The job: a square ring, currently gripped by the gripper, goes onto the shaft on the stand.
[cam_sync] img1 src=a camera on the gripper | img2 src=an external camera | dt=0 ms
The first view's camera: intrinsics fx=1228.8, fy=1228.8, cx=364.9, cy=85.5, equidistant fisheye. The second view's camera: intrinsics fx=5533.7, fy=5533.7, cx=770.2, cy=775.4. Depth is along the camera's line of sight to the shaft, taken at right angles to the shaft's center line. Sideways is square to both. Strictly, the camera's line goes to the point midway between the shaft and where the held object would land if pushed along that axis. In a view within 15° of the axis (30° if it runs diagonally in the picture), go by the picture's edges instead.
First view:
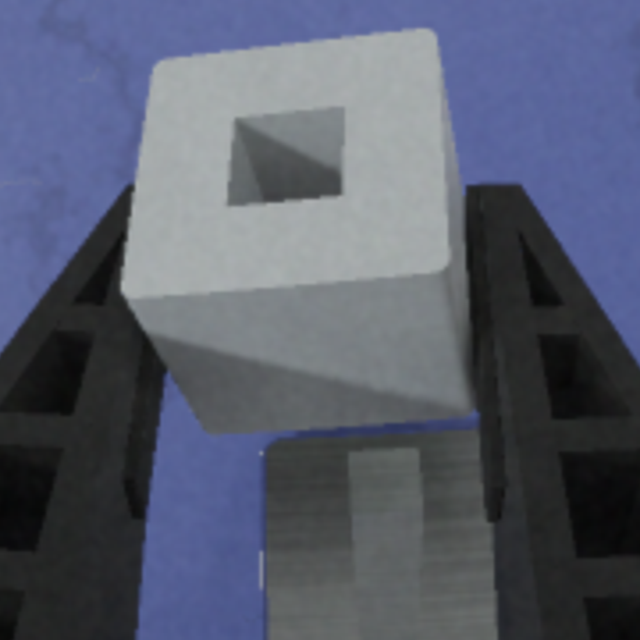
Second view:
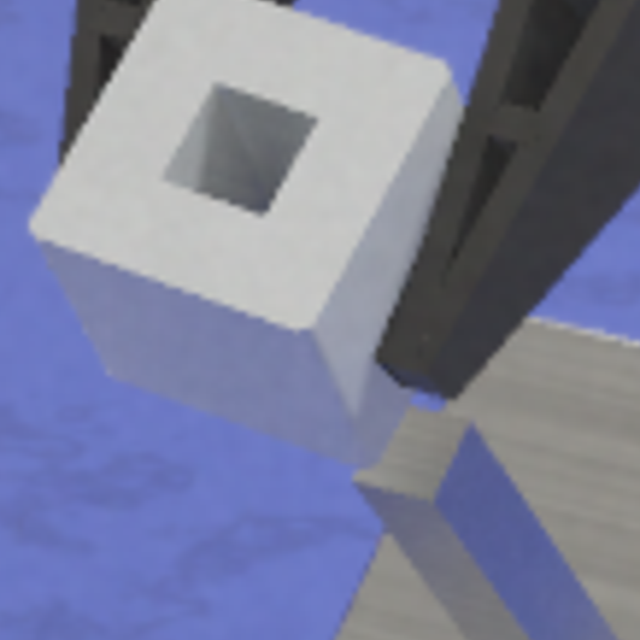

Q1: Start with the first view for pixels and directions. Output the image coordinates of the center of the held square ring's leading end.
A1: (338, 311)

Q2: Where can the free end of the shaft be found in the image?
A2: (385, 480)

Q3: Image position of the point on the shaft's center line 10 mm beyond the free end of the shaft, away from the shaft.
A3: (384, 426)

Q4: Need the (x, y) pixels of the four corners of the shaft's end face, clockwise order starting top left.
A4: (348, 451), (418, 447), (423, 510), (351, 514)

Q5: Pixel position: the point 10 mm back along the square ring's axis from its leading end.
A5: (310, 228)

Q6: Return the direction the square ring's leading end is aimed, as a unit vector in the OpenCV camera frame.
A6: [0.16, 0.67, 0.72]

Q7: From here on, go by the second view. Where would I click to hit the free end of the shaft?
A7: (410, 450)

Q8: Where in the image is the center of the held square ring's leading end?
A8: (307, 296)

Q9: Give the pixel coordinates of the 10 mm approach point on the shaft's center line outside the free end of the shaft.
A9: (356, 372)

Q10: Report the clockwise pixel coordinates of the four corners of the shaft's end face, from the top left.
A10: (389, 399), (470, 419), (432, 501), (351, 480)

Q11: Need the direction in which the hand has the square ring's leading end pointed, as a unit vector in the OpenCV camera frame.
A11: [0.15, 0.40, 0.90]

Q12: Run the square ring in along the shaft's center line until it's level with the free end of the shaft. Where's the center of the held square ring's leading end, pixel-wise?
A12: (439, 486)

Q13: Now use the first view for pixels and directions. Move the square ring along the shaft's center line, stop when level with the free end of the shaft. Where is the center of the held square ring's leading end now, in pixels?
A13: (349, 462)

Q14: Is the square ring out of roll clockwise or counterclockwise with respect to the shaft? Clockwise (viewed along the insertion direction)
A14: Clockwise

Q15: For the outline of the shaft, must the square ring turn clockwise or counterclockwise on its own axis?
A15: Counterclockwise

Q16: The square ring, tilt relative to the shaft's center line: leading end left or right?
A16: Right

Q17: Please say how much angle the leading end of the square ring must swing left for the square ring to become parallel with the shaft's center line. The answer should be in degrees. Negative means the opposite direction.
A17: 8

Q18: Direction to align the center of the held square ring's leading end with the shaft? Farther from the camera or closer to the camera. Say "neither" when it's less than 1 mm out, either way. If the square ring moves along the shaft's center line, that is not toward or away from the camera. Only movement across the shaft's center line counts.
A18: Closer

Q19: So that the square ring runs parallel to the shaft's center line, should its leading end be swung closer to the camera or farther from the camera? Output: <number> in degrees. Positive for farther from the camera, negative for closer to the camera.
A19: -1

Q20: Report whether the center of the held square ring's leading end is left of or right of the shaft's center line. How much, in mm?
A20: 3.0 mm left
